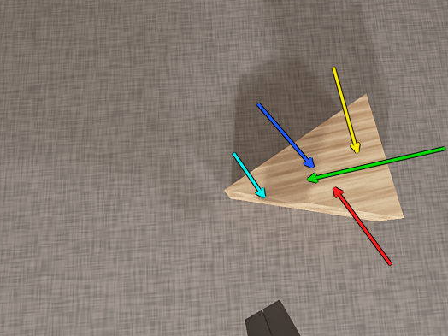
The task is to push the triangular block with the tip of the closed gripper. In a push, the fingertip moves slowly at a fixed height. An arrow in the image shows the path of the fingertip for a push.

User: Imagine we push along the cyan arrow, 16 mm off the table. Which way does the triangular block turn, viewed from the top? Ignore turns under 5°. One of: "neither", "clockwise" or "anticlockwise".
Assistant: anticlockwise
